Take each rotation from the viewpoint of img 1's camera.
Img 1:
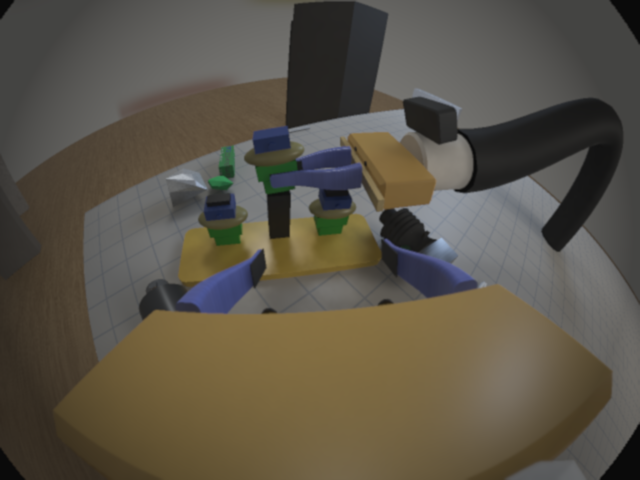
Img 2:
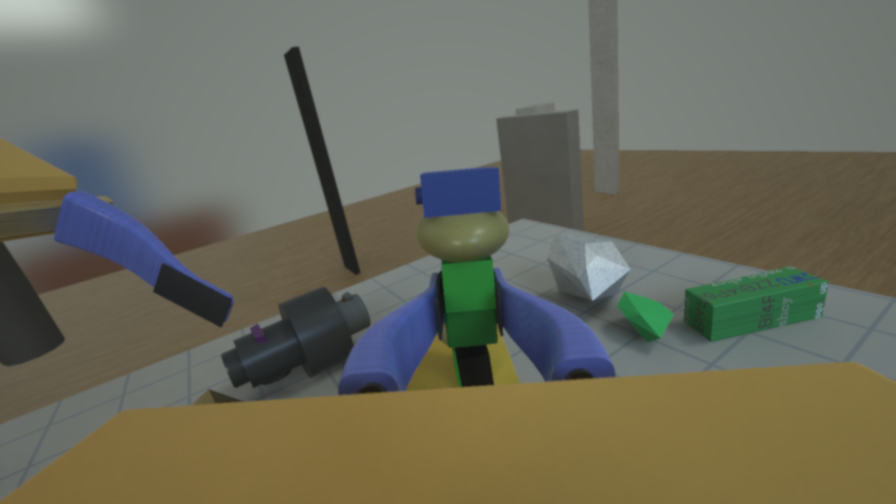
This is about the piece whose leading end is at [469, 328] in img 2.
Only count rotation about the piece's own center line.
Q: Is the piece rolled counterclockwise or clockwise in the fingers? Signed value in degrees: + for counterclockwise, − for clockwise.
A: 2
